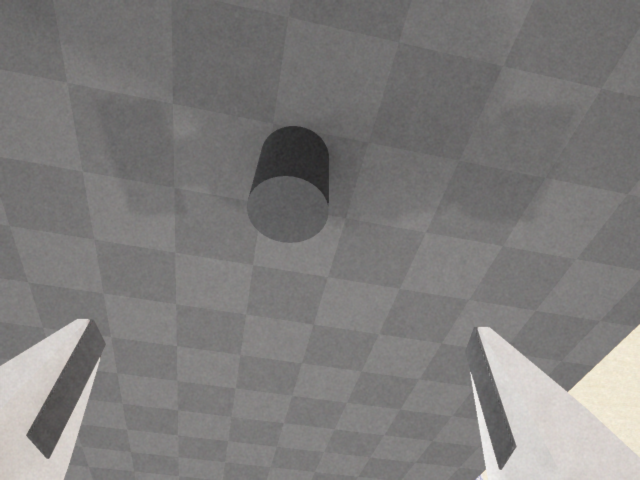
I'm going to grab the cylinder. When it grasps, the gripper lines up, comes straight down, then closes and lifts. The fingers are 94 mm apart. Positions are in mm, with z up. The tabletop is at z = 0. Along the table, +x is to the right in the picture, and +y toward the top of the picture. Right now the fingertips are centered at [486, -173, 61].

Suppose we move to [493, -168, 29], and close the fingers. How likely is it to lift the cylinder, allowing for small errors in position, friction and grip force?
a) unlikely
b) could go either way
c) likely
b

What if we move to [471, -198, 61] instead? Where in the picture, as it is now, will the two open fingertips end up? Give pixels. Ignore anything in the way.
[79, 385] and [400, 392]

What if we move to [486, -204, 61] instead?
[133, 396] and [446, 403]

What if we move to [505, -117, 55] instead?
[117, 111] and [639, 119]
